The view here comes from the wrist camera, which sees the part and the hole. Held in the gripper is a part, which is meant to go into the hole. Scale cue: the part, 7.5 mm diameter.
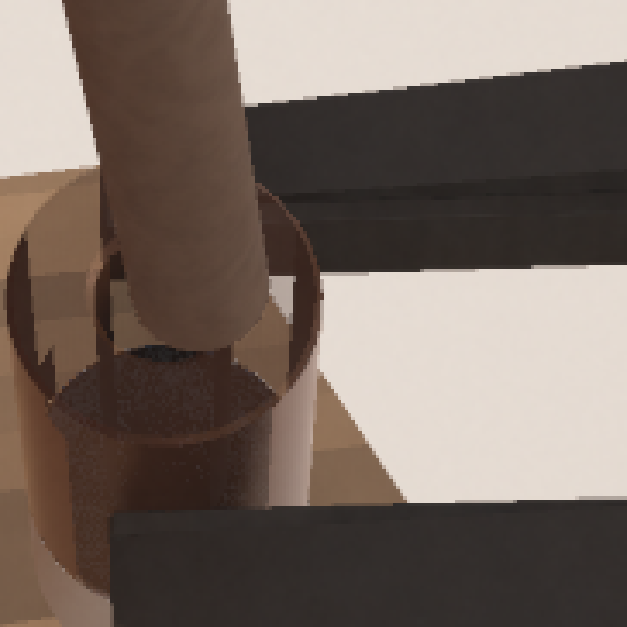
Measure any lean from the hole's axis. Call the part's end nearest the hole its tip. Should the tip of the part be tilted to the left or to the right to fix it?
The tip should be tilted to the left.

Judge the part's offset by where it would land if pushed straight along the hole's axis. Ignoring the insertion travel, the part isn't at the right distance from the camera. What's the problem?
It's too close to the camera.

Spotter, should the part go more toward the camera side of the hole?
No

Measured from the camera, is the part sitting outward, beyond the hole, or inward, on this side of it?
Inward

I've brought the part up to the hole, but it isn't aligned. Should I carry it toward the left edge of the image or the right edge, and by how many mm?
The left edge, 2 mm
